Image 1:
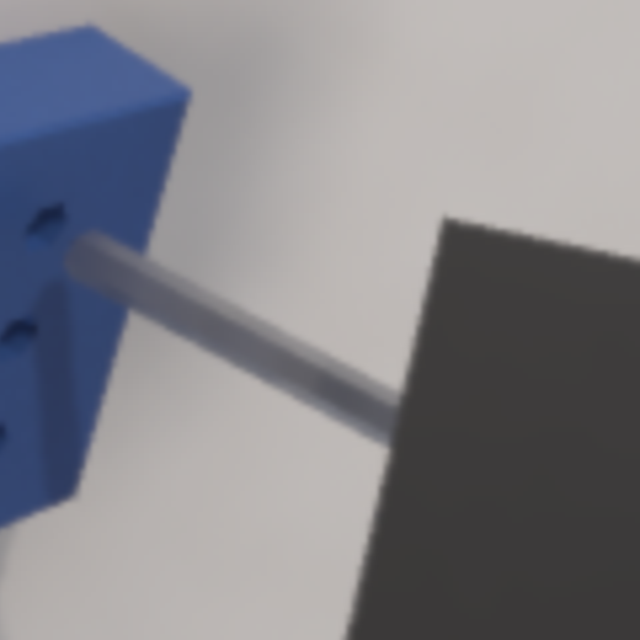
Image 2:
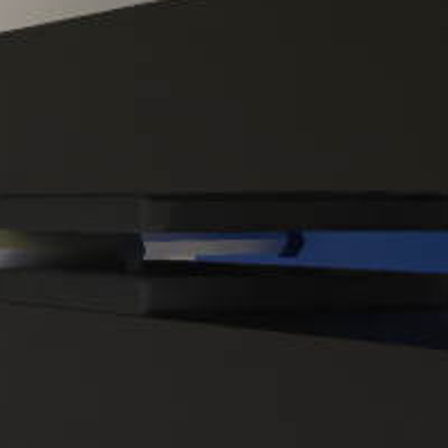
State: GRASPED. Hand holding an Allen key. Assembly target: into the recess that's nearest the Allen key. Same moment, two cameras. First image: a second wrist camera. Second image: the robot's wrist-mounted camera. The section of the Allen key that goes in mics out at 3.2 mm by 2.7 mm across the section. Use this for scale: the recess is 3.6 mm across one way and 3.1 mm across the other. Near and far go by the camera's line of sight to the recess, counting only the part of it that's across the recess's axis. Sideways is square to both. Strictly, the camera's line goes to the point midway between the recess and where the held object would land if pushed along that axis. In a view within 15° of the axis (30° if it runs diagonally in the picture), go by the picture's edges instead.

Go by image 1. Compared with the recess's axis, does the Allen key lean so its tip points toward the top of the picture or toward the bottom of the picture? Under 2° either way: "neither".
down
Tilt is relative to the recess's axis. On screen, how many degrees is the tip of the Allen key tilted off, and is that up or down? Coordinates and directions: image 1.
5°, down
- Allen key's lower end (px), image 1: [79, 252]
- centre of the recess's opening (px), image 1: [45, 228]
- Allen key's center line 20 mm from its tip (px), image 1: [337, 390]
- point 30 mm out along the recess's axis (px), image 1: [414, 482]
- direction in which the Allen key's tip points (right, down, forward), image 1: [-0.86, -0.38, 0.34]
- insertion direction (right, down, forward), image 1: [-0.82, -0.47, 0.33]
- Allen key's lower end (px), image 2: [274, 238]
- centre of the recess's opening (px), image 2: [288, 241]
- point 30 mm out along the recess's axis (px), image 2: [131, 214]
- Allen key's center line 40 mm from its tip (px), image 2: [32, 244]
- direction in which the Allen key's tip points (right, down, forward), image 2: [0.60, 0.00, 0.80]
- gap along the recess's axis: 2.9 mm
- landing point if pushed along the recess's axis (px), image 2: [288, 240]
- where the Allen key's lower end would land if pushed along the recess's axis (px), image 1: [46, 228]
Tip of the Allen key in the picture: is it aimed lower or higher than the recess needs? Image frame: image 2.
higher
